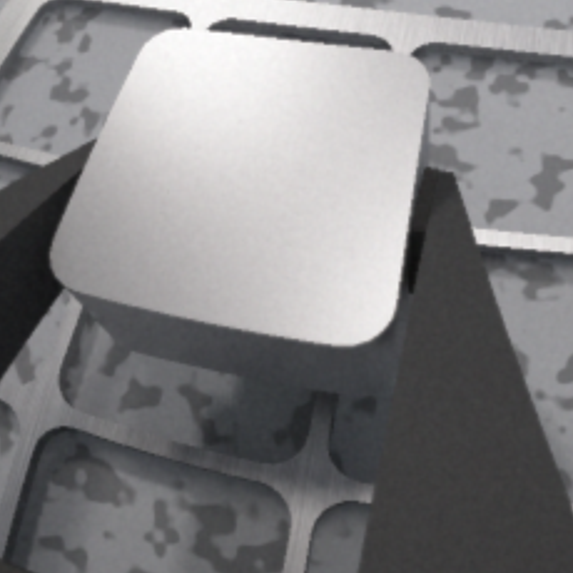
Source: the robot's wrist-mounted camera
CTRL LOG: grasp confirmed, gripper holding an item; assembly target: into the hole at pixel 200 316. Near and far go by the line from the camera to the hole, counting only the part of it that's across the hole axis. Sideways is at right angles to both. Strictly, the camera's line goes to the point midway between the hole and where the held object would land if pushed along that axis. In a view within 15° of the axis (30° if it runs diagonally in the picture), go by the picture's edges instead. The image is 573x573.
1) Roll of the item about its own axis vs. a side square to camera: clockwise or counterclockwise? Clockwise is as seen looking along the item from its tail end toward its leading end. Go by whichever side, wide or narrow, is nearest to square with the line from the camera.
clockwise
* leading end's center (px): [272, 239]
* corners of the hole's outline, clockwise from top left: [130, 186], [352, 227], [301, 471], [49, 400]
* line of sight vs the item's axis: 30 degrees
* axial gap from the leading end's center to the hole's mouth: 0.021 m
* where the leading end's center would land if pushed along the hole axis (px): [292, 289]
